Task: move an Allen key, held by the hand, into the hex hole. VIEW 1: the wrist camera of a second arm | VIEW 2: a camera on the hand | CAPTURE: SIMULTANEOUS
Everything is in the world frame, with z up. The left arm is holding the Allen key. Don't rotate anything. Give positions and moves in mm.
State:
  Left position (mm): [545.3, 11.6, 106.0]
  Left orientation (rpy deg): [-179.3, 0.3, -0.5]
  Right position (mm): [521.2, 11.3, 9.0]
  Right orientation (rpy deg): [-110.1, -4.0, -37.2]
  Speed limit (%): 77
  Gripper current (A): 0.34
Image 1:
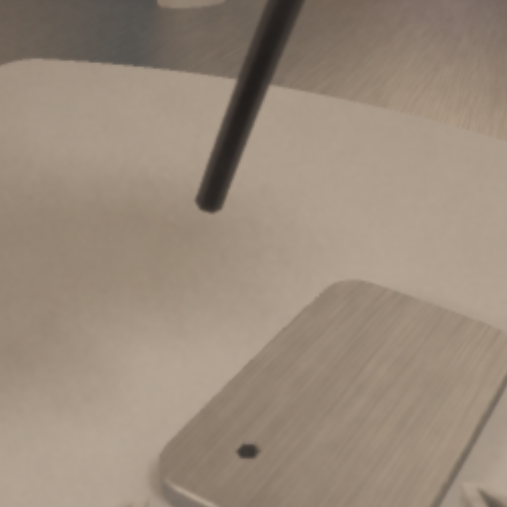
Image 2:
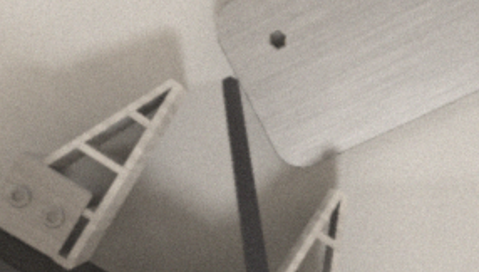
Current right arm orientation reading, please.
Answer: [-110.1, -4.0, -37.2]
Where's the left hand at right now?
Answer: [545.3, 11.6, 106.0]
